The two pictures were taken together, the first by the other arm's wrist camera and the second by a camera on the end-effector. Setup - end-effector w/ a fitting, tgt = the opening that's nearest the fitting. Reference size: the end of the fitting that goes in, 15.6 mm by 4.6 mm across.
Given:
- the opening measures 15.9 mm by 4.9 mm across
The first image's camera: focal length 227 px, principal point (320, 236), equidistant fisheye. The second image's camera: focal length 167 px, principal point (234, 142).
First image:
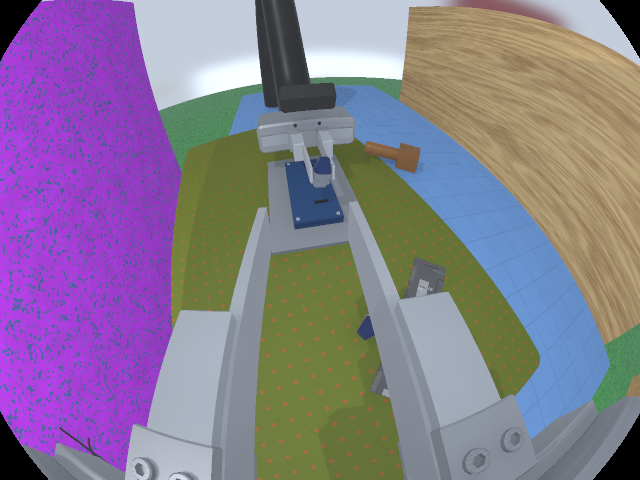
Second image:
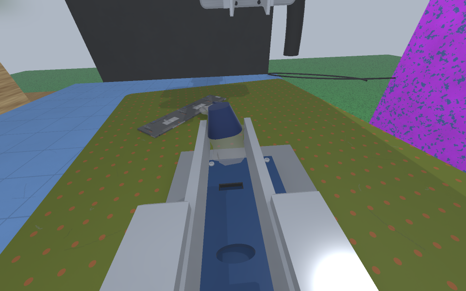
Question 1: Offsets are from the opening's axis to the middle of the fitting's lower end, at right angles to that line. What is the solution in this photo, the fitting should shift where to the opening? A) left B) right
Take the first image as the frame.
B
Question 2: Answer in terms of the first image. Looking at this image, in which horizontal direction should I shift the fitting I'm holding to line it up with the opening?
To the right.
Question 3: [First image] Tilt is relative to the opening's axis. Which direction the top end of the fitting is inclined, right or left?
It is inclined to the right.
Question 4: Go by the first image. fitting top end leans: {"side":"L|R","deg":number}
{"side":"R","deg":9.3}
